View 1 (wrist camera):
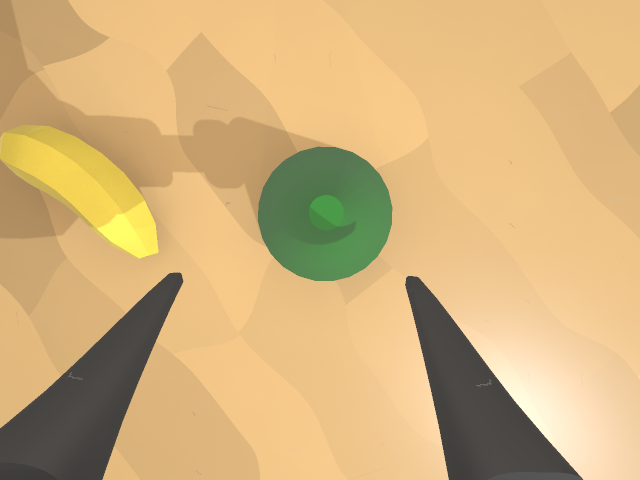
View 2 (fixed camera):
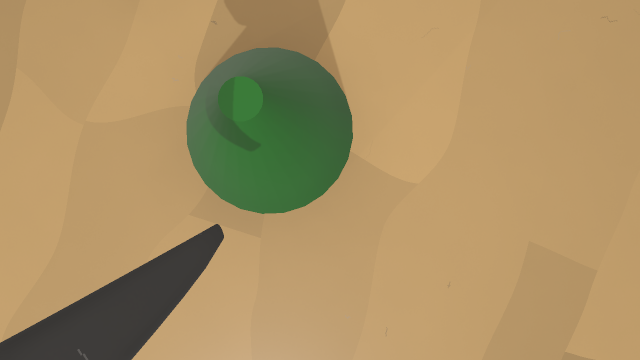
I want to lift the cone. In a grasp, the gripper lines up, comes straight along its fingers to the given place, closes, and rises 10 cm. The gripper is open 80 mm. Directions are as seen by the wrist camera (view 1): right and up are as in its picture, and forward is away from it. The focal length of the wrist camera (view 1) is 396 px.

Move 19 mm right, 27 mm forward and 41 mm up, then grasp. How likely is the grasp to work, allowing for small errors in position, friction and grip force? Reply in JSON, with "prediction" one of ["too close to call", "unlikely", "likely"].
{"prediction": "unlikely"}
